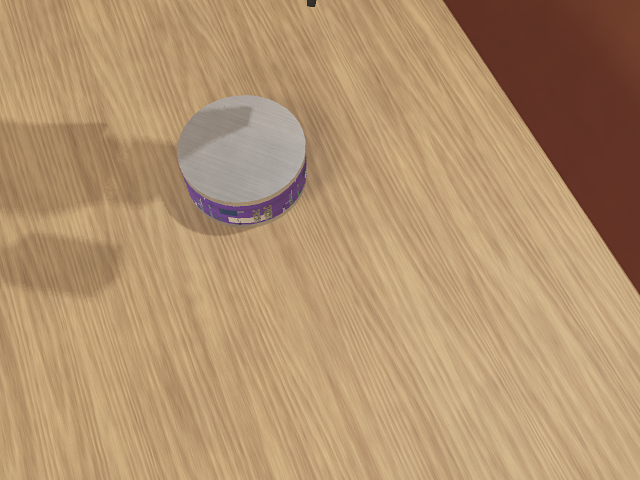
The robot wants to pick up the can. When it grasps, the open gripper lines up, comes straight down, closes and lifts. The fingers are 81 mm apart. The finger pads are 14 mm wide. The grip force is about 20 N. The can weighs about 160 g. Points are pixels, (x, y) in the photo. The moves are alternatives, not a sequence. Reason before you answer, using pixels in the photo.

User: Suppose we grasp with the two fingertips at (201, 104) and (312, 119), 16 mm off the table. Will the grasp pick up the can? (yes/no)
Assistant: Way in: clear.
The fingers overlap it by 19 mm from their tips.
They only catch its edge, so the first finger pushes it aside.
Answer: no

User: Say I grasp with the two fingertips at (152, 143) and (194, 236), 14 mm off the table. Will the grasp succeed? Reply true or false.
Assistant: Way in: clear.
Between the pads: nothing. They close 1 mm to the side of it.
Answer: false
